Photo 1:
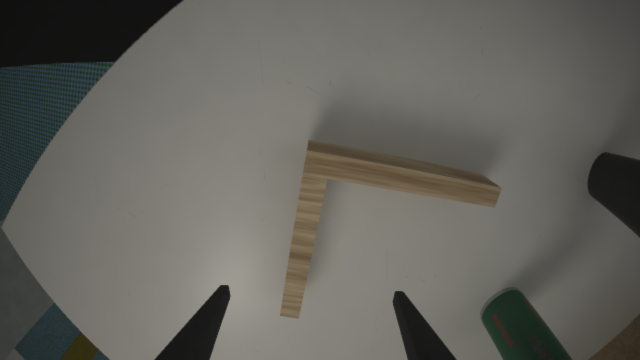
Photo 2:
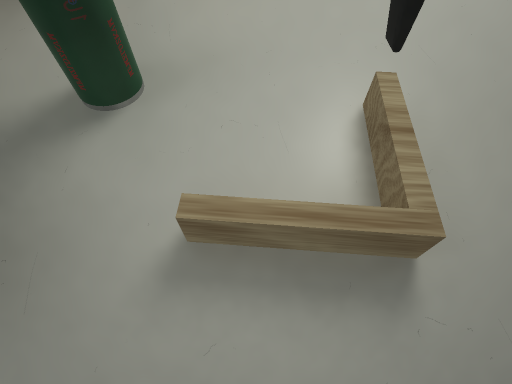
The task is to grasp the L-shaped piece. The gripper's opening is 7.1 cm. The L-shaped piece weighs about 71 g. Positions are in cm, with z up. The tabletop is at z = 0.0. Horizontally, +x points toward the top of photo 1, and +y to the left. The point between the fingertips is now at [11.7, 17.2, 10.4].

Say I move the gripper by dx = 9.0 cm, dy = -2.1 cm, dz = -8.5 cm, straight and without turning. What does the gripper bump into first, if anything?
Nothing

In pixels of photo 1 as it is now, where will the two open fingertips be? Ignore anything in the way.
[288, 72] and [405, 78]
